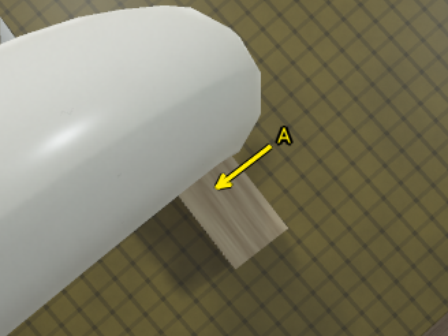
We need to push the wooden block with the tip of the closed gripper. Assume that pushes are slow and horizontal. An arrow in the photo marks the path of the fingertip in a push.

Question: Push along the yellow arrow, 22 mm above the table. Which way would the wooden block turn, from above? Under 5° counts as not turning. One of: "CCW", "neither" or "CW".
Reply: CCW

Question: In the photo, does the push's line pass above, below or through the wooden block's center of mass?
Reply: Above it

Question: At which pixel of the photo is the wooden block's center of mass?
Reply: (229, 209)

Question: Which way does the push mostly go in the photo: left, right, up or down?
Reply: left

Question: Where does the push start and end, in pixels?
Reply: From (269, 147) to (217, 186)
